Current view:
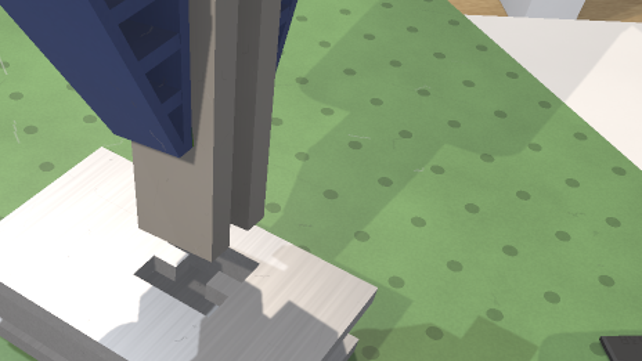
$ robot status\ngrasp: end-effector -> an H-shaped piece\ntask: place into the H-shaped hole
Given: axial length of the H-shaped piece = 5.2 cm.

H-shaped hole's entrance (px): (197,269)
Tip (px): (201,222)
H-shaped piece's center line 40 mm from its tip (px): (201,17)
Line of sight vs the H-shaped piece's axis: 54.9°
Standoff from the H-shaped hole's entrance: 12 mm
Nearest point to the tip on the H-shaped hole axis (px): (200,226)
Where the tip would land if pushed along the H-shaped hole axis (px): (198,265)
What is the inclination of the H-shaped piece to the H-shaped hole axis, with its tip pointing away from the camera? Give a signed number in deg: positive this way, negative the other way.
-6.0
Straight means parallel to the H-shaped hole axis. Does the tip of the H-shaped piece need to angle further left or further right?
Further left
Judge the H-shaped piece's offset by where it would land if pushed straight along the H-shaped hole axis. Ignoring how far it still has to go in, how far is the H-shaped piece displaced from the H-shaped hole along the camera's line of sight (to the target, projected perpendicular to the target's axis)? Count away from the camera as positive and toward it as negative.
+1 mm
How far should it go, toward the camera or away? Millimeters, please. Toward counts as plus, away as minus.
+1 mm
